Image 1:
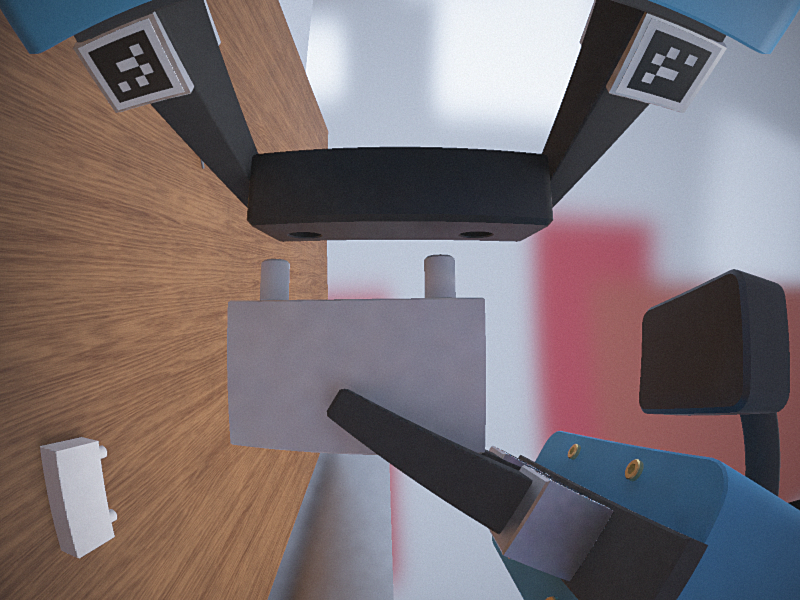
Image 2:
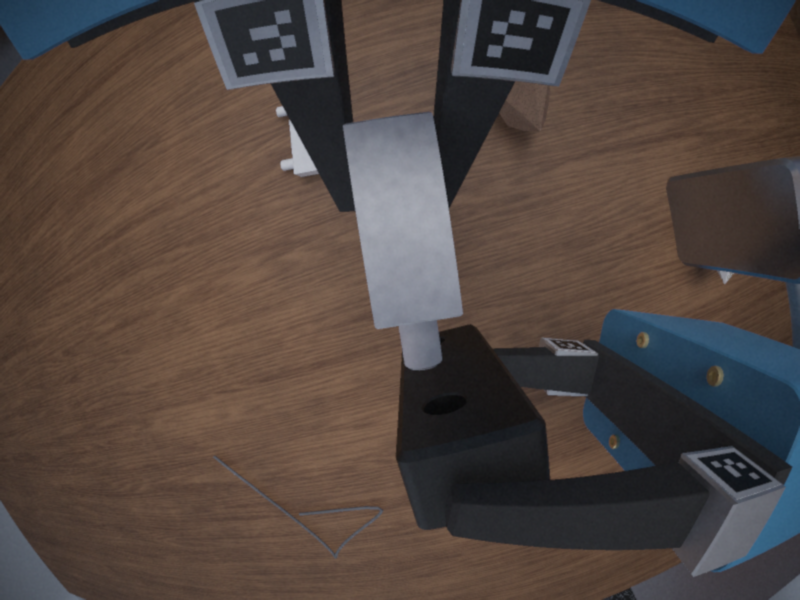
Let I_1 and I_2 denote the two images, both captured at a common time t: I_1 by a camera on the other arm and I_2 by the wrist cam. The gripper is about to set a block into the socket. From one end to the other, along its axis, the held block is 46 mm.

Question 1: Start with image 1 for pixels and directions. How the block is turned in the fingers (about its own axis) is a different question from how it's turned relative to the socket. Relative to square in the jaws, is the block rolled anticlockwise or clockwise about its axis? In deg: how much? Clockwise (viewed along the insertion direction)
anticlockwise, 0.1 degrees

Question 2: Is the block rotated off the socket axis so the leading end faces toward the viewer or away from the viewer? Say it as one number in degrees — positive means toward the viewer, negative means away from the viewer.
-5.1

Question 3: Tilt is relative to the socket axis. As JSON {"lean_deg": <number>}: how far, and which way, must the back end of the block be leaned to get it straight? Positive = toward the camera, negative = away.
{"lean_deg": -5.1}

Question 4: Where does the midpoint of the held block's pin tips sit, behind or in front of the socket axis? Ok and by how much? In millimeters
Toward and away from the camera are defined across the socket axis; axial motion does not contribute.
behind, 3.8 mm

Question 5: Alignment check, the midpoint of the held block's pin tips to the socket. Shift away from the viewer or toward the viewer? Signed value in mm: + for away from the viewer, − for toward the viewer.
-3.8

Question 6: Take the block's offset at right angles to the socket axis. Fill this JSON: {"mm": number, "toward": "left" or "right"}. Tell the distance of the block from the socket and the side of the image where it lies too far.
{"mm": 8.5, "toward": "left"}

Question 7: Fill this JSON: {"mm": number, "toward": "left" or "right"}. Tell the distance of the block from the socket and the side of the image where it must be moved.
{"mm": 8.5, "toward": "right"}

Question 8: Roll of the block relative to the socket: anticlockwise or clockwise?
anticlockwise
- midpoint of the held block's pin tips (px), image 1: (354, 258)
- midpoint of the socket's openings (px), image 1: (390, 234)
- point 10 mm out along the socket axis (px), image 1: (389, 276)
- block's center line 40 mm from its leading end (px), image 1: (355, 423)
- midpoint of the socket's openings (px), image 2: (436, 365)
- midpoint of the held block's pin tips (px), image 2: (417, 337)
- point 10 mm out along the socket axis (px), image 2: (427, 325)
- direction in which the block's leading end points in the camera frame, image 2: [0.15, 0.97, 0.17]
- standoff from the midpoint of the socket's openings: 5.4 mm
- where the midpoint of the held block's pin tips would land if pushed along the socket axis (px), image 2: (422, 357)
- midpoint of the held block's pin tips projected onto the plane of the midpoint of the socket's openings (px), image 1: (355, 236)
